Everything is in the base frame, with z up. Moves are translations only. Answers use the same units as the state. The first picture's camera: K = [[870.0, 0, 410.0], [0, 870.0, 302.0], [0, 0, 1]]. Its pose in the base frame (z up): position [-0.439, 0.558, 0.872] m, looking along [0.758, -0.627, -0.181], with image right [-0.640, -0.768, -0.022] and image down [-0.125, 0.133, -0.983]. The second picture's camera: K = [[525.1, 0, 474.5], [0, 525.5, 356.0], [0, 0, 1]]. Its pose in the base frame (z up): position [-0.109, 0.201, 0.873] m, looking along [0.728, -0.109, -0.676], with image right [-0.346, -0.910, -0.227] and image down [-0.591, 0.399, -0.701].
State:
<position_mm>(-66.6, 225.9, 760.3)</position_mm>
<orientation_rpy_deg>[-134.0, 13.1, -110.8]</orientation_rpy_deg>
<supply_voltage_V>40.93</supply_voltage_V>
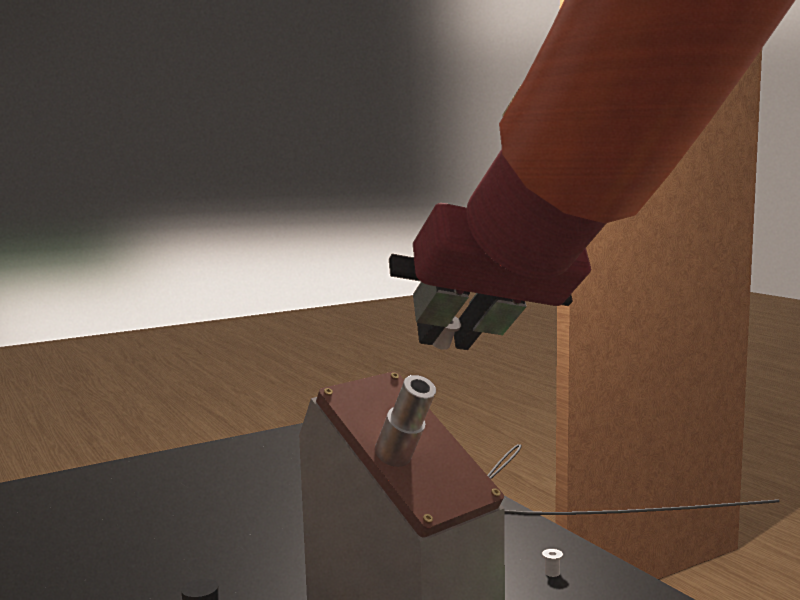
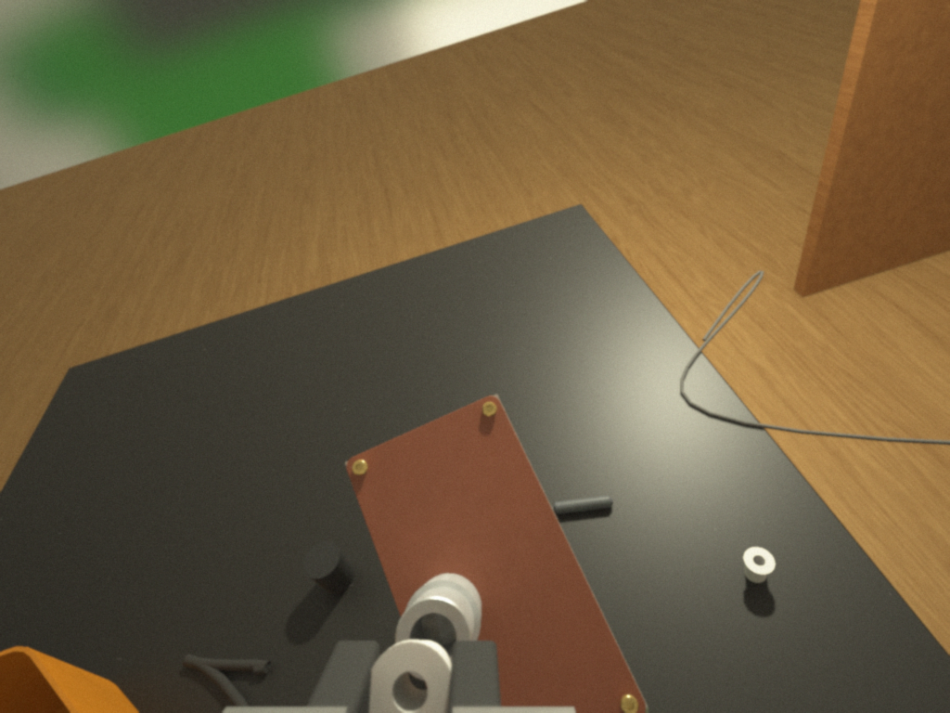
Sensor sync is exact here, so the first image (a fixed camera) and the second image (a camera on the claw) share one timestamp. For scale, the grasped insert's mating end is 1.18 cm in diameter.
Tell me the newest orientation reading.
[-134.0, 13.1, -110.8]
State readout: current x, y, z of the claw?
(-66.6, 225.9, 760.3)
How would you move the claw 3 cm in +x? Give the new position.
(-36.6, 225.9, 760.3)
